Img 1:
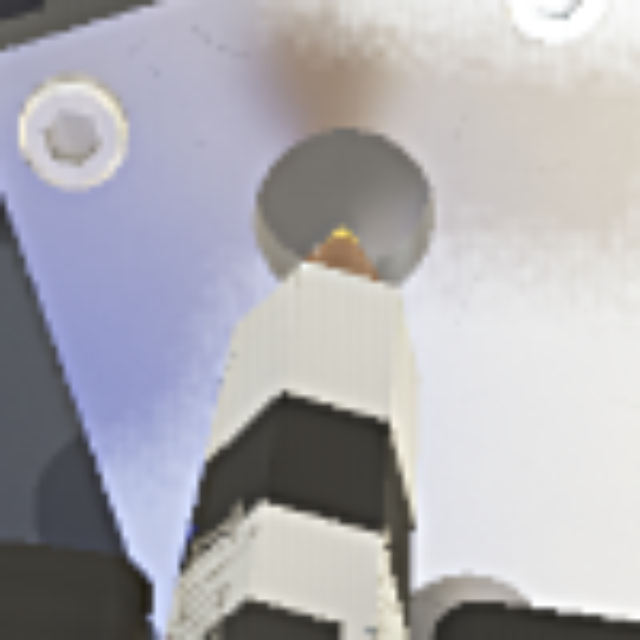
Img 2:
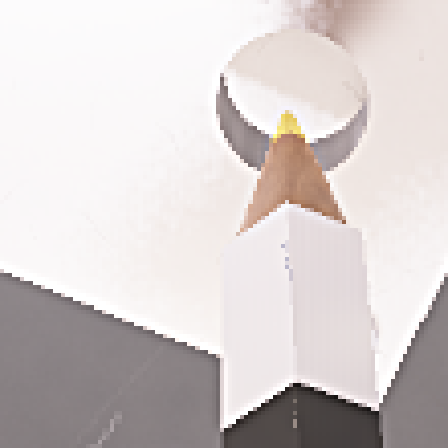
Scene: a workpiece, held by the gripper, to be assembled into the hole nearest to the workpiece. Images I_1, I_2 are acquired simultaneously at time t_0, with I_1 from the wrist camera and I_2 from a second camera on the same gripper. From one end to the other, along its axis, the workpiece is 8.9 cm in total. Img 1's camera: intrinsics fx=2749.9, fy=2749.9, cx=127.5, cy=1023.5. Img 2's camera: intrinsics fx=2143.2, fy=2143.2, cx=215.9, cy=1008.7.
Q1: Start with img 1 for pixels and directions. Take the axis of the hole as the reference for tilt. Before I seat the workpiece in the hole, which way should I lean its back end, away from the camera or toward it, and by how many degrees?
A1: Away from the camera, by 5 degrees.
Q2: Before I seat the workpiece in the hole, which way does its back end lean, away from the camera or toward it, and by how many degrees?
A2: Toward the camera, by 5 degrees.
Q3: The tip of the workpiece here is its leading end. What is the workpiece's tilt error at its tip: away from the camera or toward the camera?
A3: The tip is off by 5° away from the camera.
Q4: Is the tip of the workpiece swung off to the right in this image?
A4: Yes.
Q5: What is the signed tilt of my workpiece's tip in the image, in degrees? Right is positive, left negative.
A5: 3°
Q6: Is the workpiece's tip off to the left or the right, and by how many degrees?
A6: The right, 3°
